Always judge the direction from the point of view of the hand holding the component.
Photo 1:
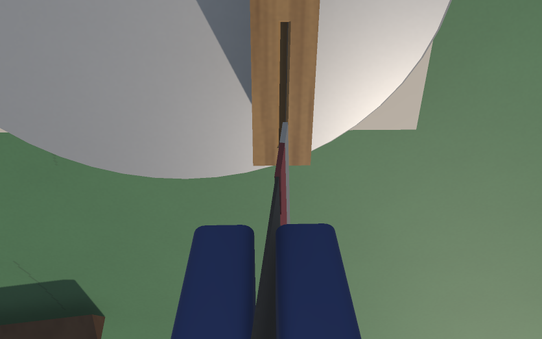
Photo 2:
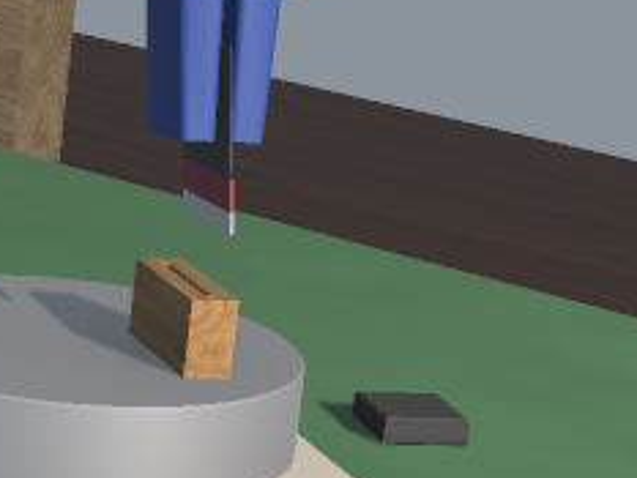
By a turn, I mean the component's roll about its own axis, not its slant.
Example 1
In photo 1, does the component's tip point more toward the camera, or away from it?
Away
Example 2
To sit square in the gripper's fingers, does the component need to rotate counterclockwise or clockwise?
Clockwise
